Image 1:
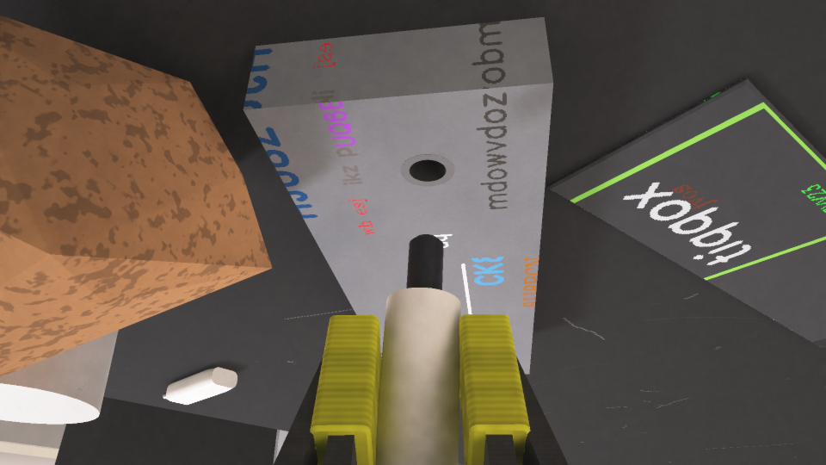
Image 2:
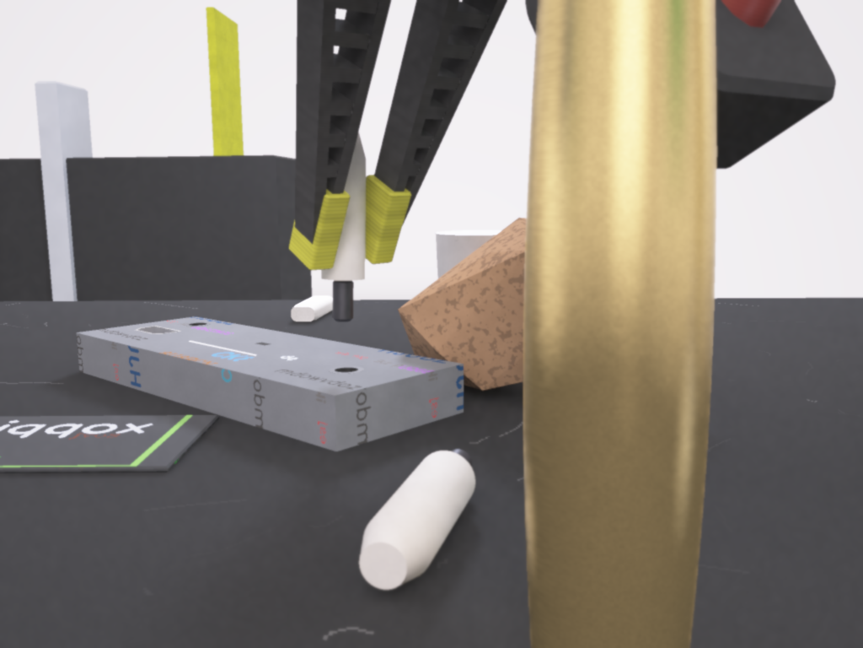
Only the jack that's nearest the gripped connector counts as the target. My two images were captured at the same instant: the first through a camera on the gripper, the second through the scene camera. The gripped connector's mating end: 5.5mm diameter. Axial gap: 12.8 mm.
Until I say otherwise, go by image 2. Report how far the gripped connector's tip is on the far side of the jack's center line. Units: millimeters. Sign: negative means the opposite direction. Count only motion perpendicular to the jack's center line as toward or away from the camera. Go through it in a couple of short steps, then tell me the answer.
Image 2: tip at x=342, y=321, jack at x=346, y=370
Image 1: tip at x=426, y=240, jack at x=427, y=170
Let g be the gap along the axis, d the offset away from image 2's camera, and s the offset to the right in image 2
s ≈ -0.5 mm
In image 2 it looks 12.7 mm out along the axis: 0.98 g + 0.21 d = 12.7
In image 1 it looks -0.1 mm across the axis (right is positive): -0.56 d - 0.83 s = -0.1
Solving: g = 12.8 mm, d = 0.9 mm
Answer: 0.9
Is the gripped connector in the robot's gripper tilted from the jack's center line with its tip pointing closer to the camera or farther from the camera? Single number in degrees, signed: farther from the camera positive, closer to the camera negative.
-1
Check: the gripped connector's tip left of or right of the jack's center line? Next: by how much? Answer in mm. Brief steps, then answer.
Tip at x=342, y=321, jack at x=346, y=370
Gap along the axis ≈ 12.8 mm
Pushed straight in, it lands at x=344, y=369
Its miss has a component of 2.1 px left
Scale that way ≈ 3.83 px/mm
Offset = 2.1 / 3.83 = 0.5 mm
Answer: left, 0.5 mm
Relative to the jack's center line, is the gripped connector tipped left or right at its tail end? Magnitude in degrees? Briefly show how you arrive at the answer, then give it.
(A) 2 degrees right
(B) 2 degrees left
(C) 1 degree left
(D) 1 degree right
Tip at x=342, y=321
20 mm back along its center line: x=343, y=243
If it were straight, that would be at x=340, y=243
The difference has a component of 2.7 px right
At about 3.92 px/mm, that's 2.7 / 3.92 = 0.7 mm
Its tail end leans asin(0.7 / 20) = 2° that way, so its tip points left
Answer: A
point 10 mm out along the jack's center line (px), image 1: x=427, y=221
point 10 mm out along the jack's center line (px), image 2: x=345, y=332
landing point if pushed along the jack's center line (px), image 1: x=426, y=174
